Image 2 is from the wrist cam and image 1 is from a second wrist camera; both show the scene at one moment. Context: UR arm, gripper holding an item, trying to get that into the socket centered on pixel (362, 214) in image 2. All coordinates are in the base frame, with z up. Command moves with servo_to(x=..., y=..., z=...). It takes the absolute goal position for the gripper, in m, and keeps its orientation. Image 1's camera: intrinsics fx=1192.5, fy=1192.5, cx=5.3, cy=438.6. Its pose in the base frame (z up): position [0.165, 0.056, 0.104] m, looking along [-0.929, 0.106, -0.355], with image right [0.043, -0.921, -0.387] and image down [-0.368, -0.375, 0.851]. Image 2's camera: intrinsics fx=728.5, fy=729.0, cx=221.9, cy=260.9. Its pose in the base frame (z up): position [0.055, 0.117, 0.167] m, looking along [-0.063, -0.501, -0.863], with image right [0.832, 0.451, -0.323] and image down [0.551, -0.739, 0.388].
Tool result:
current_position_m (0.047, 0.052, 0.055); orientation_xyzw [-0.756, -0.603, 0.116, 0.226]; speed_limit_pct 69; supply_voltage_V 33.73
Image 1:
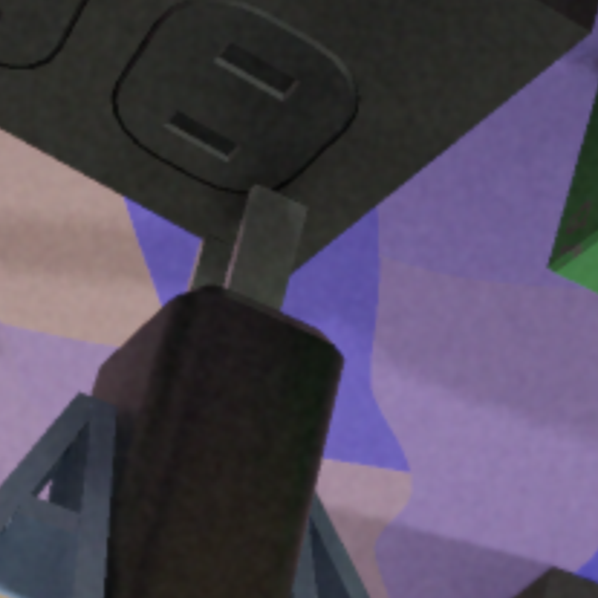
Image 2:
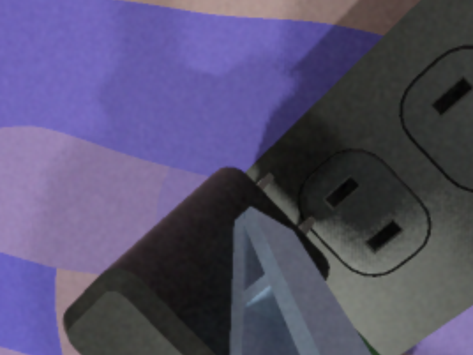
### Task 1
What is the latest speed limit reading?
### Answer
69%

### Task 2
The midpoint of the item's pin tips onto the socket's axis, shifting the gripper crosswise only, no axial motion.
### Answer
servo_to(x=0.062, y=0.059, z=0.055)
